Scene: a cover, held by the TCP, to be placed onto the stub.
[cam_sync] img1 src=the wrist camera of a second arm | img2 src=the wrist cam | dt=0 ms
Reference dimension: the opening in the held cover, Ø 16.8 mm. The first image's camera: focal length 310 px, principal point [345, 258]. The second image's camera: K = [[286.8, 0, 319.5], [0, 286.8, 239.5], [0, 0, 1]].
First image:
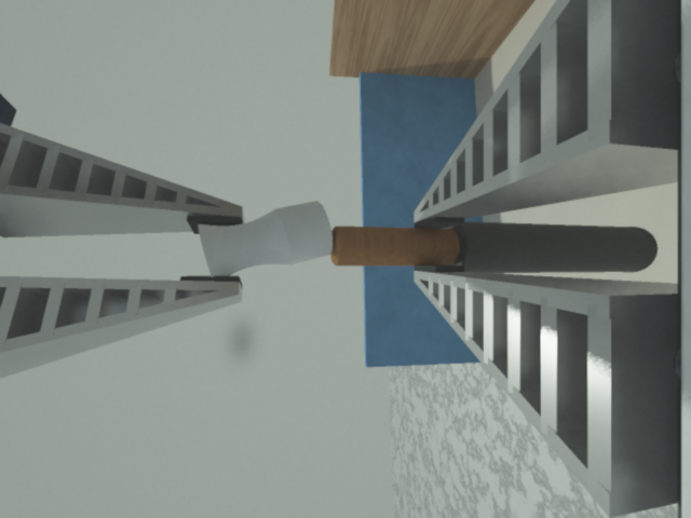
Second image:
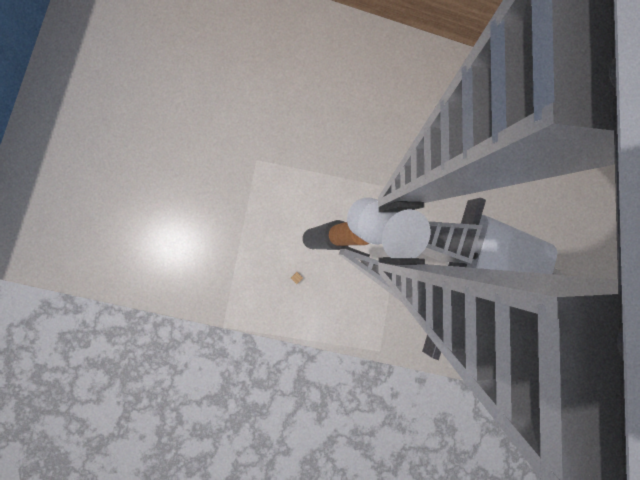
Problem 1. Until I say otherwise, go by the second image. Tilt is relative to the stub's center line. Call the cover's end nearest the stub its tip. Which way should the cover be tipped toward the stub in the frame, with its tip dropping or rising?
dropping

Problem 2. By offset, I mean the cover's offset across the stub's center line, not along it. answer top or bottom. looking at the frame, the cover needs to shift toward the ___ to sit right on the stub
bottom

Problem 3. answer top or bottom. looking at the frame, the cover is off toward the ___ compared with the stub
top
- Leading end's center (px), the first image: [322, 228]
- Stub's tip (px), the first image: [333, 245]
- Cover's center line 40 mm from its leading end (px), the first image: [216, 252]
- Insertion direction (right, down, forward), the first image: [0.98, 0.00, 0.22]
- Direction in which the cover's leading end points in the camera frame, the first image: [0.91, -0.25, 0.32]
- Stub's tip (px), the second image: [364, 231]
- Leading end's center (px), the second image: [365, 217]
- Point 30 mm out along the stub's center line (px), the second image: [388, 228]
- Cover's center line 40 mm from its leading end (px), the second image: [402, 234]
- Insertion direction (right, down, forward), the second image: [-0.22, 0.02, 0.98]
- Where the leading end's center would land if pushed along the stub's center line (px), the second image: [363, 217]
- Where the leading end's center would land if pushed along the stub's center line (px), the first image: [331, 228]
